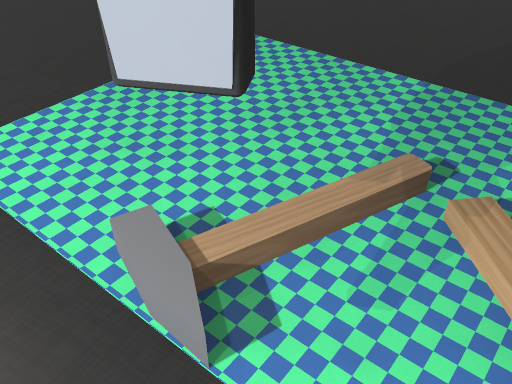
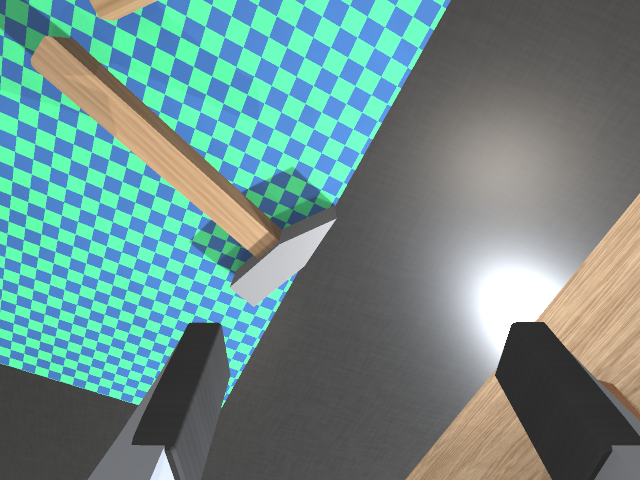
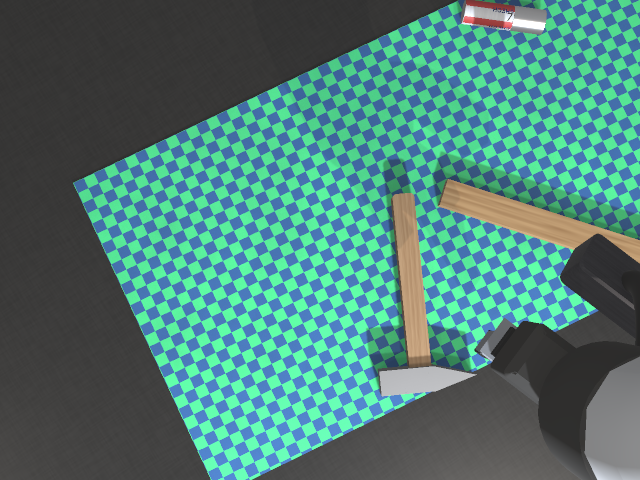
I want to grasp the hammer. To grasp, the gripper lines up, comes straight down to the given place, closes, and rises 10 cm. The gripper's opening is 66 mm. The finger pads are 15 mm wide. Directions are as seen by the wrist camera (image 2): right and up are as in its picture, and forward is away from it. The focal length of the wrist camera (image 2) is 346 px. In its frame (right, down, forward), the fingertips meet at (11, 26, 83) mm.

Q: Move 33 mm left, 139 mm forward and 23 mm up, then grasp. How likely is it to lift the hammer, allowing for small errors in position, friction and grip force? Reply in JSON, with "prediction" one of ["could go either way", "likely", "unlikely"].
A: {"prediction": "likely"}

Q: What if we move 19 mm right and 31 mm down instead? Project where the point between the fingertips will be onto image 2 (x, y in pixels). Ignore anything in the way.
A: (441, 477)

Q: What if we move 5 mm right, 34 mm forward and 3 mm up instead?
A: (366, 308)

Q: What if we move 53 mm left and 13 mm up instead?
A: (142, 296)

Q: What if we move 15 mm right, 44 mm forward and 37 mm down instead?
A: (388, 412)
